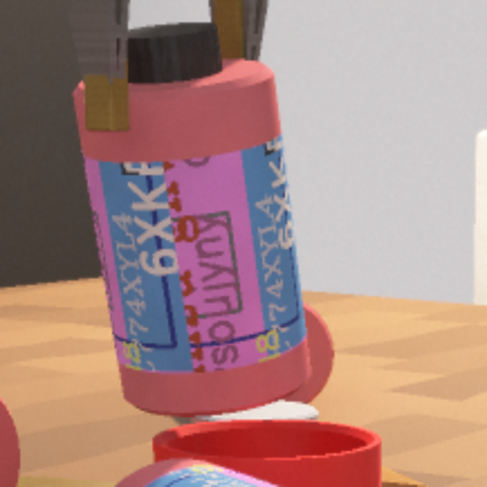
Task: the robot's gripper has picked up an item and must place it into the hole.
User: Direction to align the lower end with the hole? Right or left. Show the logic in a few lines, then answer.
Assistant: Lower end at (218, 388), hole at (267, 438)
Gap along the axis ≈ 13.5 mm
Pushed straight in, it lands at (219, 433)
Its miss has a component of 48.5 px left
Scale that way ≈ 3.42 px/mm
Offset = 48.5 / 3.42 = 14.2 mm
Answer: Right

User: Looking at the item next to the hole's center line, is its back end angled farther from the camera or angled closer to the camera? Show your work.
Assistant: If it were straight, the item would be seen about 81° from end-on
It's seen about 73° from end-on
Its back end leans 81 - 73 = 8° closer to the camera, so its lower end points farther from the camera
Answer: Closer

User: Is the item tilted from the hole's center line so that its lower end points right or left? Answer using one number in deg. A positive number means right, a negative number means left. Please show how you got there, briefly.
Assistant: Lower end at (218, 388)
50 mm back along its center line: (193, 219)
If it were straight, that would be at (214, 215)
The difference has a component of 20.5 px left
At about 3.55 px/mm, that's 20.5 / 3.55 = 5.8 mm
Its back end leans asin(5.8 / 50) = 7° that way, so its lower end points right
Answer: 7
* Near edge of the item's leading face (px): (219, 415)
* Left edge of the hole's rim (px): (166, 438)
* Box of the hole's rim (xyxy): [166, 421, 367, 456]
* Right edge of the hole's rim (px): (367, 437)
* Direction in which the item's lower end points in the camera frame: [0.08, 0.90, 0.42]
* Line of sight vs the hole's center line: 80°
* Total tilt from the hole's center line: 11°
